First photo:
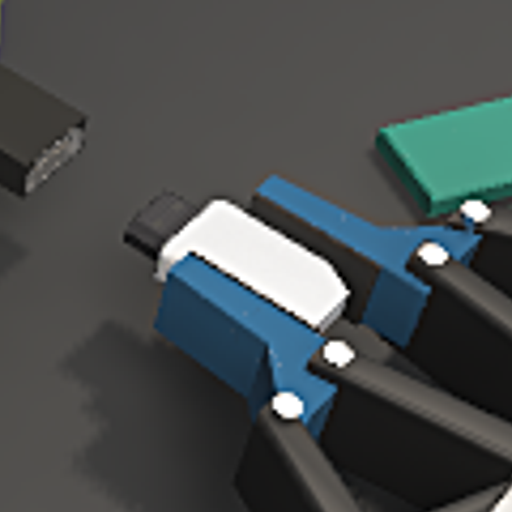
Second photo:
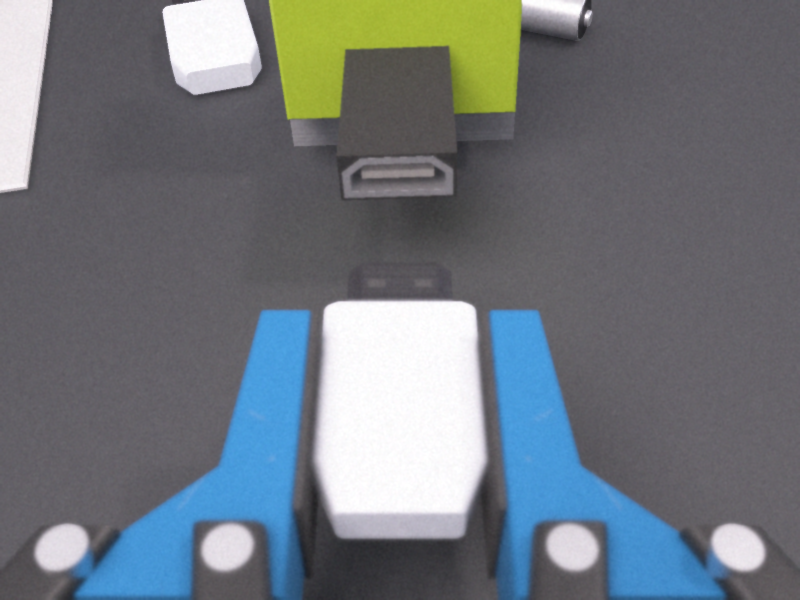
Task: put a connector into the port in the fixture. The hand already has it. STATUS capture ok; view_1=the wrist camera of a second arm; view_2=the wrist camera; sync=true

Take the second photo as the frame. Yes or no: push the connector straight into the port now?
No. Roll the connector 2 deg counterclockwise, as seen from its rear end. Then push it straight in.
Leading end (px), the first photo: (146, 212)
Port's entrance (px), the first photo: (55, 157)
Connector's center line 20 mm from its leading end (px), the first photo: (237, 268)
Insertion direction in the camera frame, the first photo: [-0.76, -0.53, 0.38]
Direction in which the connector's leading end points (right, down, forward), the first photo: [-0.76, -0.53, 0.38]
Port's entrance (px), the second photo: (397, 177)
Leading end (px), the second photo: (399, 272)
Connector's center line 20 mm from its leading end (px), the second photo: (399, 388)
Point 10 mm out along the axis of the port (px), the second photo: (397, 219)
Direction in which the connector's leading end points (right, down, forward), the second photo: [0.00, -0.72, 0.69]
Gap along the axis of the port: 21.0 mm
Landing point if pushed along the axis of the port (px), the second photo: (399, 177)
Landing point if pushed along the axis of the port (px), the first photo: (56, 156)
